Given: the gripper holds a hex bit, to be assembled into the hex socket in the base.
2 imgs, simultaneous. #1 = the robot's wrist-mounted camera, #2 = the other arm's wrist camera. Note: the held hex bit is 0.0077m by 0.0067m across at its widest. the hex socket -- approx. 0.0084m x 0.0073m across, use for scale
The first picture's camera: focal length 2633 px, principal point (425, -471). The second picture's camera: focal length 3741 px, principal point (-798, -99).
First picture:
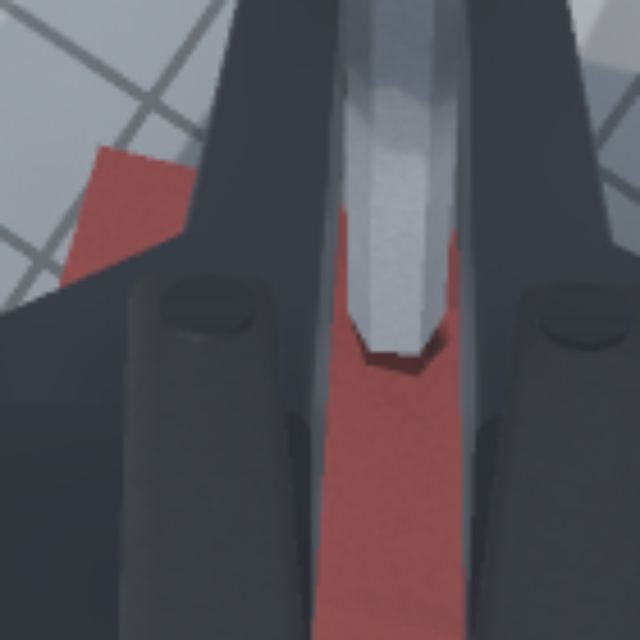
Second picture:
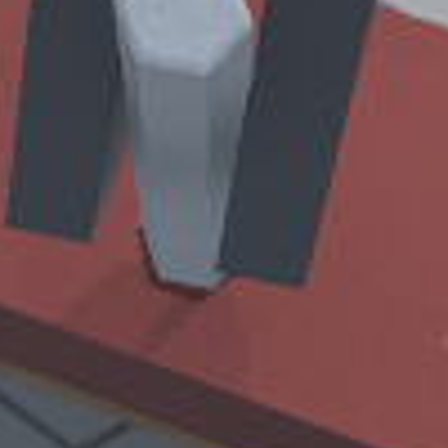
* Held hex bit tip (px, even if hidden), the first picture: (396, 314)
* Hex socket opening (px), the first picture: (400, 326)
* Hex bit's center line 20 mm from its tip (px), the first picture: (398, 205)
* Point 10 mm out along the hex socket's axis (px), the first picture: (418, 279)
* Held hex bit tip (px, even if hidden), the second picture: (194, 241)
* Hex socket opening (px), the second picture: (190, 249)
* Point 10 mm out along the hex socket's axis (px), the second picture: (171, 218)
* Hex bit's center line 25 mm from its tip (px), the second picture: (191, 176)
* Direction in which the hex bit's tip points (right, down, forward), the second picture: [0.26, 0.26, 0.93]
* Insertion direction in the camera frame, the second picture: [0.37, 0.30, 0.88]
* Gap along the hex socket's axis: 3 mm
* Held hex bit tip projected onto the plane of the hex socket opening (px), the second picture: (199, 249)
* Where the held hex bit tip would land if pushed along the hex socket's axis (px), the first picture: (391, 327)
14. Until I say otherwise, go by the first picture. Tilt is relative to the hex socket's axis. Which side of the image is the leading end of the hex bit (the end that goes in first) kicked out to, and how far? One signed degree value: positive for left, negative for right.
-7°
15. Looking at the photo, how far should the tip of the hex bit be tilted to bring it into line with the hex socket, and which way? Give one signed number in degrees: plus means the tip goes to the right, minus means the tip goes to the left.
-7°
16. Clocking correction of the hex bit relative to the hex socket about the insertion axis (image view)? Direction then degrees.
CW 10 deg
